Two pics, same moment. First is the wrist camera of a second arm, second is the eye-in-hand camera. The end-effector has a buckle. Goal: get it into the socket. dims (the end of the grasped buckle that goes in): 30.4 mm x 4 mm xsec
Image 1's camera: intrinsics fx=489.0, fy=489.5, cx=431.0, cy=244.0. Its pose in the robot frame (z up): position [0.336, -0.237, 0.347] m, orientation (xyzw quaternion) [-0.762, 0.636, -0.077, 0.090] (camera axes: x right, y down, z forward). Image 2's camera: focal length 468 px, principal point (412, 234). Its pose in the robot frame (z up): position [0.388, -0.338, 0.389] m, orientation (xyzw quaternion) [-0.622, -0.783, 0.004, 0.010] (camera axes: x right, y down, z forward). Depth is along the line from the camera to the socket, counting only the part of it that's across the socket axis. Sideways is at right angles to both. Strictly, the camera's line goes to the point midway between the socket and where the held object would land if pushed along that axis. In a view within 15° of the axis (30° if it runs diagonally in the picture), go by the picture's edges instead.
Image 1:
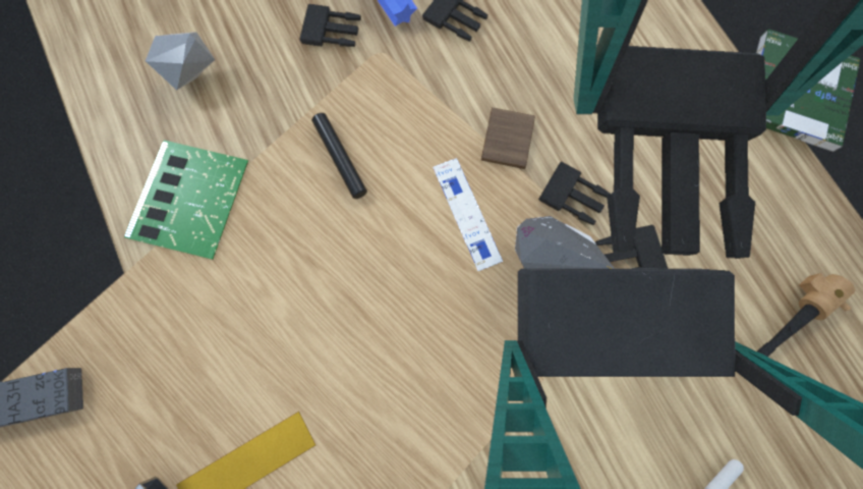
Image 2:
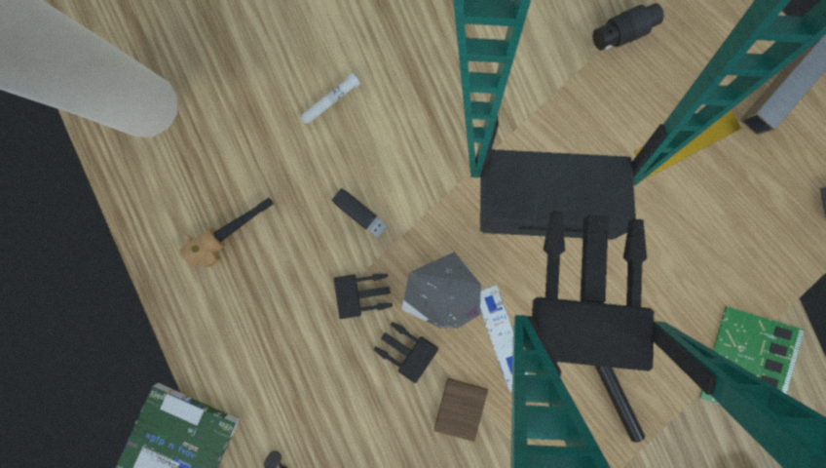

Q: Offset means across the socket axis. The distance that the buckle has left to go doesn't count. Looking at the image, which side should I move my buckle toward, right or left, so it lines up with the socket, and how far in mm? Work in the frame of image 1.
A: Left, 13.6 mm
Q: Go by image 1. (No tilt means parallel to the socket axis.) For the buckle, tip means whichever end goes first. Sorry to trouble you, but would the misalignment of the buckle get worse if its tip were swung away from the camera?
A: No
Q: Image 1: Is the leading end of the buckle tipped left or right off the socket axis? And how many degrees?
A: 1 degree left
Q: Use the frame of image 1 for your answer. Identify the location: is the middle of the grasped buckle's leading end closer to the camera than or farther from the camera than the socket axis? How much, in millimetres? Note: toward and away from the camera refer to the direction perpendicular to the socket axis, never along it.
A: 30.5 mm closer
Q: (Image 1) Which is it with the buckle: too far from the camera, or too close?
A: Too close to the camera, 30.5 mm.
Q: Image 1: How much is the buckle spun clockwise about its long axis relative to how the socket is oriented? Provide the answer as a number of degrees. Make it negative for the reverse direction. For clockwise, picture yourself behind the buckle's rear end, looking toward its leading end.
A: -1
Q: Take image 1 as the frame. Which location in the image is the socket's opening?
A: (618, 269)
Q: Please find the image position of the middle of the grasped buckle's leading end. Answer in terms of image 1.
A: (680, 254)
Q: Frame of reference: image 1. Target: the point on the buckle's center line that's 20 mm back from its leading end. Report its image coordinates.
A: (680, 161)
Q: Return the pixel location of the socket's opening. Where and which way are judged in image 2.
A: (560, 229)
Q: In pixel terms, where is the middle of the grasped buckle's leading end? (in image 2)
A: (596, 216)
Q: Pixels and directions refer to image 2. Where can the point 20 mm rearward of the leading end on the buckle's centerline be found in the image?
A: (593, 282)
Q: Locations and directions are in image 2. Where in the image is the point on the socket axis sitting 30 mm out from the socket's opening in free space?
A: (562, 310)
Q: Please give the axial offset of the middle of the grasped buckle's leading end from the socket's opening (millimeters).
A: 4.5
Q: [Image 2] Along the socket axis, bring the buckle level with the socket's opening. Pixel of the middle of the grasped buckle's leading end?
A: (595, 202)
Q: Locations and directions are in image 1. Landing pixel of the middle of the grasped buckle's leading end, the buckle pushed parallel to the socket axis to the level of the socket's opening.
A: (680, 275)
